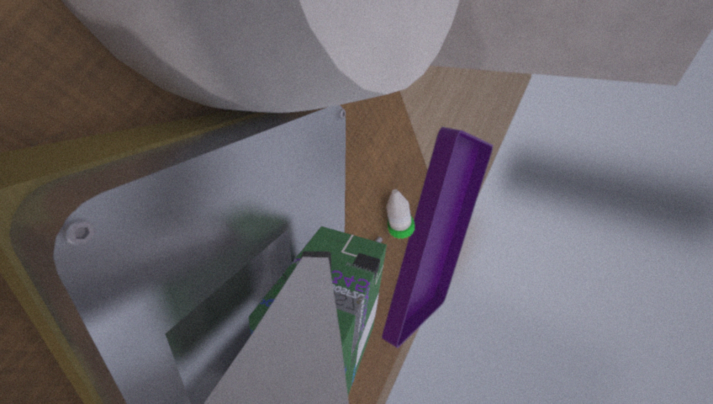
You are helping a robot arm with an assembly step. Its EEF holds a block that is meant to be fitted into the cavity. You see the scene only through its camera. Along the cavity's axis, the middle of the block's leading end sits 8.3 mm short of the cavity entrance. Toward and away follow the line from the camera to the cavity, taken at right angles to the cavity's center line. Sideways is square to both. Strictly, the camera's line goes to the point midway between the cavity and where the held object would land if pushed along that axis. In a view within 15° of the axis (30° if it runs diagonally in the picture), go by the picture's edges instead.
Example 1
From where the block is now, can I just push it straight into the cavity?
Not yet. Tilt the block's rear end 5.8 deg to the near side, pivoting on its leading end. Move the block 11.9 mm toward the bottom of the picture and 10.8 mm to the near side. Then push it straight in.
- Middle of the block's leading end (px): x=292, y=311
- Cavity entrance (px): x=250, y=328
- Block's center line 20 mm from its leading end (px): x=335, y=327
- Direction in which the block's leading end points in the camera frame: [-0.94, -0.24, 0.26]
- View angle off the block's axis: 70.8 deg
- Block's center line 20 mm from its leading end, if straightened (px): x=334, y=327
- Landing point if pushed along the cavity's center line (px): x=276, y=304
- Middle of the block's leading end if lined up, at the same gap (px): x=268, y=336
